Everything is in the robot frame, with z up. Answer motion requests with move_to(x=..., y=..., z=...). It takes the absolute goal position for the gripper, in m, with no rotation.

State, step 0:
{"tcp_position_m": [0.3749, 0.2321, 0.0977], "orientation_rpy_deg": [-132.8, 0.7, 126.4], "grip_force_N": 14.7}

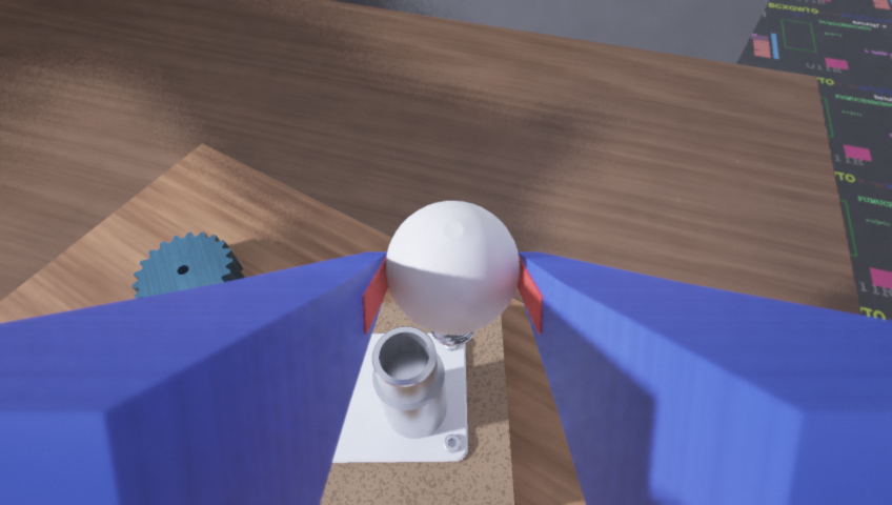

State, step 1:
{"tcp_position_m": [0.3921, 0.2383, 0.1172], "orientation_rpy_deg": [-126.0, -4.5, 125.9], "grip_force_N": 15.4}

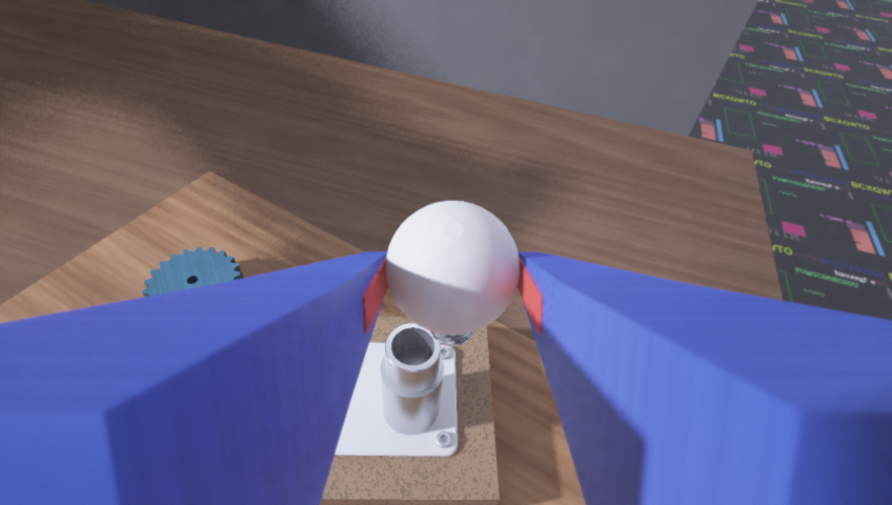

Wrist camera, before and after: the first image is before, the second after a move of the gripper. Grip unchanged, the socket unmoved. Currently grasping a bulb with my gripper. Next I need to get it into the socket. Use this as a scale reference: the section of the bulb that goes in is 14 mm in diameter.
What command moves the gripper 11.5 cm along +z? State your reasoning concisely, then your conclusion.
Now at [0.3921, 0.2383, 0.1172]
Move by [0.0000, 0.0000, 0.1150]
x: 0.3921 + 0.0000 = 0.3921
y: 0.2383 + 0.0000 = 0.2383
z: 0.1172 + 0.1150 = 0.2322
=> move_to(x=0.3921, y=0.2383, z=0.2322)

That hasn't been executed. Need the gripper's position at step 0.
[0.3749, 0.2321, 0.0977]
